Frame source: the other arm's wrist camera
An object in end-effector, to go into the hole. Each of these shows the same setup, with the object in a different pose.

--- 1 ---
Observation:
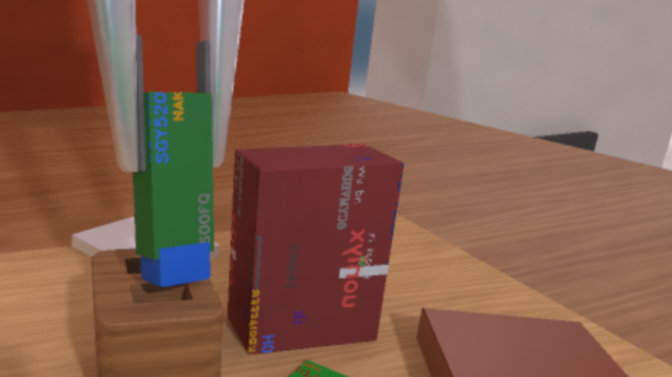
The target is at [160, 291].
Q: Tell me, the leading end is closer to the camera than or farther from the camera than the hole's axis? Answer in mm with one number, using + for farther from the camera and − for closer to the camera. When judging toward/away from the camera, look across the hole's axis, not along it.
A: 0
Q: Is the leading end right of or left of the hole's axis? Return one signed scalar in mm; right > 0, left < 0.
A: 5
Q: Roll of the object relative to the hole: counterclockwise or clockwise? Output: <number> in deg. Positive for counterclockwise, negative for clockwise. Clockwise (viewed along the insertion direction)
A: 22.9
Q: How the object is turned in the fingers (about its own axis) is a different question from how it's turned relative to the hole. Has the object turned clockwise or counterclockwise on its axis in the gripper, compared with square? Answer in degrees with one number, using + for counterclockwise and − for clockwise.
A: 0.0
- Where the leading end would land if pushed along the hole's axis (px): [175, 291]

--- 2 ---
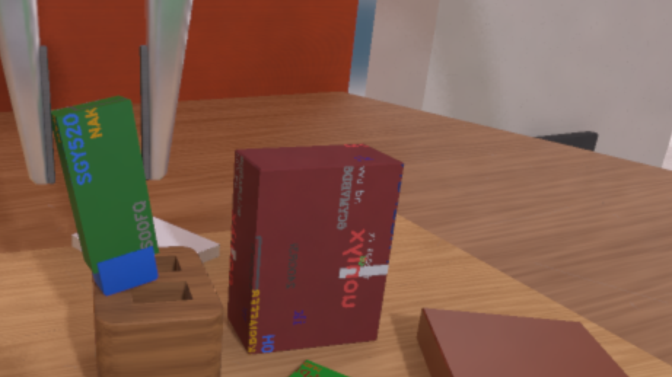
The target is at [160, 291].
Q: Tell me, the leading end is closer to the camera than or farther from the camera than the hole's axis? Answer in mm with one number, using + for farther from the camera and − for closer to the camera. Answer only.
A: 5
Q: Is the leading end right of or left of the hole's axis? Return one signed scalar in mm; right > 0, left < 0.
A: -11
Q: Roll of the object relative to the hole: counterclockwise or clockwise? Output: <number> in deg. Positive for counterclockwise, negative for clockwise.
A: 13.5
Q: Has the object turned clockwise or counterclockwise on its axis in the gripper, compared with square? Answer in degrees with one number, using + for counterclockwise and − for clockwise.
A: 13.5
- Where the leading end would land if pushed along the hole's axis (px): [126, 285]

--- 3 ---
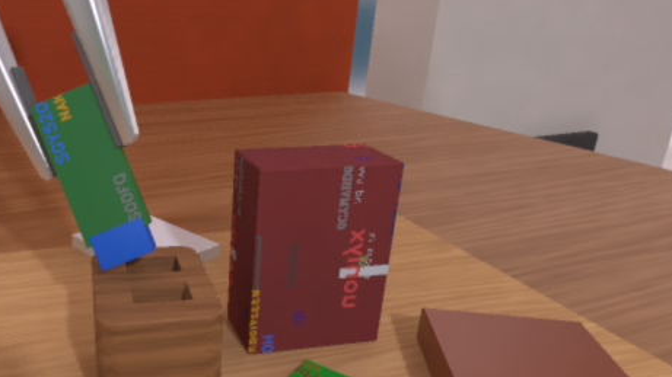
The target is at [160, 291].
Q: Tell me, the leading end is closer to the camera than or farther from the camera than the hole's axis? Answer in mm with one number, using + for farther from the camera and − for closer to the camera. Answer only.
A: 11
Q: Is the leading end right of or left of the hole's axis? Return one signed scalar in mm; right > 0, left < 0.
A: -9
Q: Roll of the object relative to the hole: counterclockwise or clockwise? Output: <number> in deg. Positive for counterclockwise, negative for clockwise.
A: -8.1
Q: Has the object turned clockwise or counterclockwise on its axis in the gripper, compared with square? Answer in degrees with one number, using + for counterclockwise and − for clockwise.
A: 21.6
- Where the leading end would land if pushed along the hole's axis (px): [130, 275]

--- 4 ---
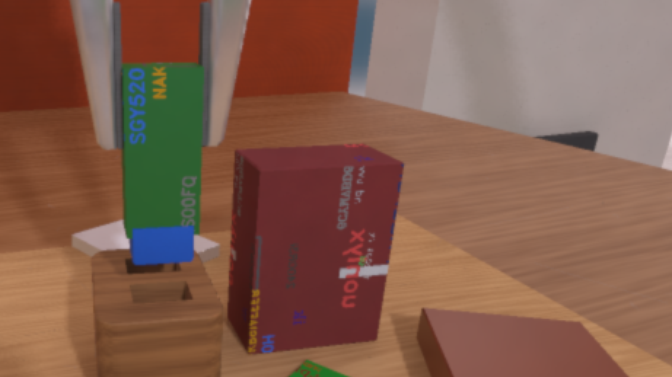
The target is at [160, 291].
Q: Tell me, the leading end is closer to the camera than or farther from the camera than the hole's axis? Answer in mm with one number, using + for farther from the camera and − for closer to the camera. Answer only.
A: 0
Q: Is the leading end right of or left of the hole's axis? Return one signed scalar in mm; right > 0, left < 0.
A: 0
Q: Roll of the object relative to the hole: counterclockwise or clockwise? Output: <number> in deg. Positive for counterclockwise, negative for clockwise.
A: 0.0
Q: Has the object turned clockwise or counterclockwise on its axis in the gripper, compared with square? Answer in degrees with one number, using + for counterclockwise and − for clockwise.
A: 0.0
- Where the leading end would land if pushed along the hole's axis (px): [160, 291]

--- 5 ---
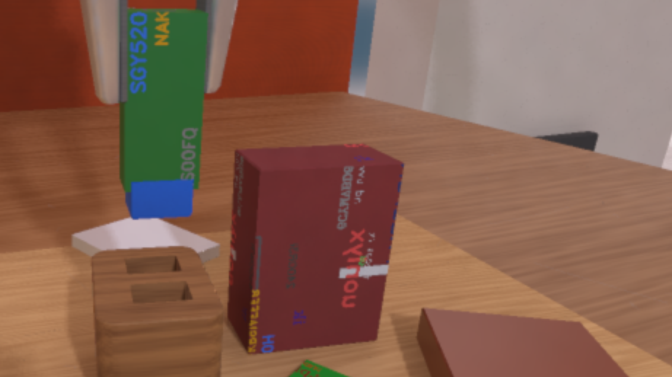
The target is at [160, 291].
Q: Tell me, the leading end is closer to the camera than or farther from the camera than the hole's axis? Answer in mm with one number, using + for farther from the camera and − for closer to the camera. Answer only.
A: 2
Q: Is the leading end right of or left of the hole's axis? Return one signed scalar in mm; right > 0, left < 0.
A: -1
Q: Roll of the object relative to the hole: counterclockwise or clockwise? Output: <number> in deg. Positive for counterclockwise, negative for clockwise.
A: 3.0
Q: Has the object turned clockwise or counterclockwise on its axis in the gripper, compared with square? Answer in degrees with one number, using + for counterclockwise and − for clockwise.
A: -21.3
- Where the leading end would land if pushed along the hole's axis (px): [158, 289]

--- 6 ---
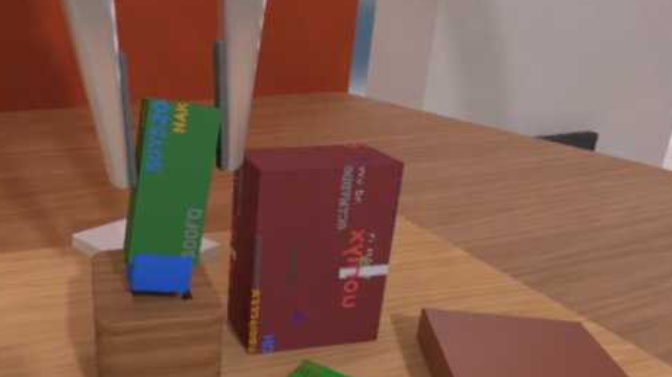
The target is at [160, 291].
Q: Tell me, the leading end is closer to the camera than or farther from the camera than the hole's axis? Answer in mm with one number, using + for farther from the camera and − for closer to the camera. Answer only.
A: 1
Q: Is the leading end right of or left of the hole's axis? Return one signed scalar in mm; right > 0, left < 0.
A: -2
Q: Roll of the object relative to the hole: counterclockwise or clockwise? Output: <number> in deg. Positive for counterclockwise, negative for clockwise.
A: 3.5
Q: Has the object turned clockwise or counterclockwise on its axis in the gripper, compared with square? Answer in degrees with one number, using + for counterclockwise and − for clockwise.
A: -4.0
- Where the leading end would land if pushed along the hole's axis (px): [155, 290]

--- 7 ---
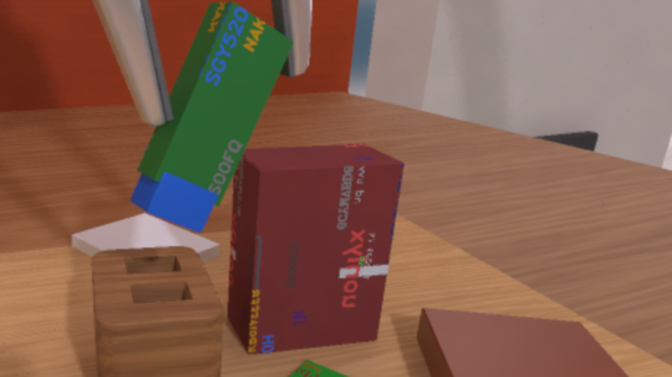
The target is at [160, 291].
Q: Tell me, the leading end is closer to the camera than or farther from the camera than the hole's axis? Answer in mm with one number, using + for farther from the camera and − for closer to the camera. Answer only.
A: -14
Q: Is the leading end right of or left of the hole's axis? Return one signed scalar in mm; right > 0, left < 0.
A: 1
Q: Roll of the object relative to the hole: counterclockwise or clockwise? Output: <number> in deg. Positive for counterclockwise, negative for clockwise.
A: 16.1
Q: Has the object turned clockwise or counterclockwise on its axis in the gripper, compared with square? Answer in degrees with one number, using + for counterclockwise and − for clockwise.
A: 2.1
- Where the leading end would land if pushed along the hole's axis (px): [164, 314]

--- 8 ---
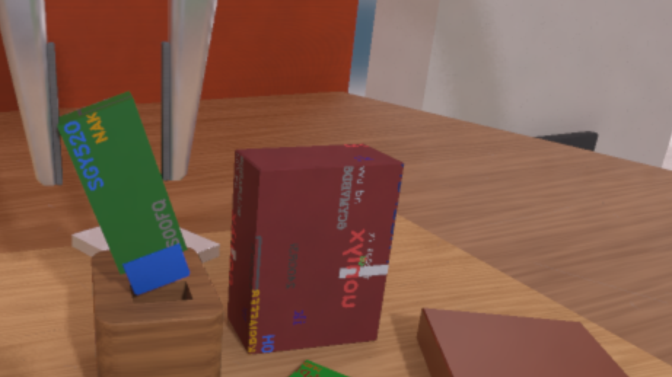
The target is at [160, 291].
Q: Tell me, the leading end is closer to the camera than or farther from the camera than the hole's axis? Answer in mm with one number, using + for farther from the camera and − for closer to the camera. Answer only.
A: 2
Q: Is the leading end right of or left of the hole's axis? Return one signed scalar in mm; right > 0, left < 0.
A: 0
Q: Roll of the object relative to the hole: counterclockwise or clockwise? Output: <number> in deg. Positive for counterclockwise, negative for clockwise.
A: 0.0
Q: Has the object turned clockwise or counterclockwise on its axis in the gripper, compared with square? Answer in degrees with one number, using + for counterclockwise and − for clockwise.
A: 0.3
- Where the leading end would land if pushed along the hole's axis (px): [160, 289]
